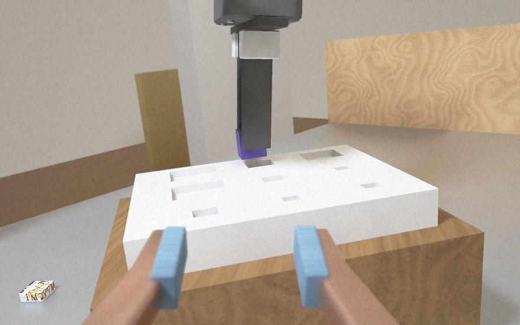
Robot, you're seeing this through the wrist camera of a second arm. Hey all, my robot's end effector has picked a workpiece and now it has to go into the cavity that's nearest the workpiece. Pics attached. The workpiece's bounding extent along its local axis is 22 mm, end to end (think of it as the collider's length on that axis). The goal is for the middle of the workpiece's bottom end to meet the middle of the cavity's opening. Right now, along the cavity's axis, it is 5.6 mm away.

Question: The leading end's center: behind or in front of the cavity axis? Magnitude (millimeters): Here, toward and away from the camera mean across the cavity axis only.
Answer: Unclear from this view: somewhere between 7.0 mm in front and 6.0 mm behind. I'd look again from closer, or from another side.
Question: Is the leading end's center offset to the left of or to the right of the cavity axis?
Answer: left
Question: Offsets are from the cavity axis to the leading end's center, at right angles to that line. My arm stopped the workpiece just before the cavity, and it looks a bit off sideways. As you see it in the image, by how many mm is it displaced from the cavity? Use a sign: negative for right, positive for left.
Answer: +4.8 mm
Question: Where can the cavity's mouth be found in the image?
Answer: (259, 163)
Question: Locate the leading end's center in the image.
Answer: (252, 156)
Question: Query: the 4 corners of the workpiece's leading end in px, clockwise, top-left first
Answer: (238, 155), (262, 152), (267, 156), (241, 160)
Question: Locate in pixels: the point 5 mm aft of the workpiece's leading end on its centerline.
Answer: (251, 150)
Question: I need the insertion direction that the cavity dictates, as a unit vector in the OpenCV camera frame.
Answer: [0.09, 0.96, 0.26]
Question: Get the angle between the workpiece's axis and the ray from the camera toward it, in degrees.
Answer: 77°
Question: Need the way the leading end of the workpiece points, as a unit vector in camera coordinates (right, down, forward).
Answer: [0.09, 0.96, 0.25]
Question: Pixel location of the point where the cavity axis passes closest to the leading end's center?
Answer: (258, 156)
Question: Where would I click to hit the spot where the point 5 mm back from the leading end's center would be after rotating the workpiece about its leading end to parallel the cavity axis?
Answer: (251, 150)
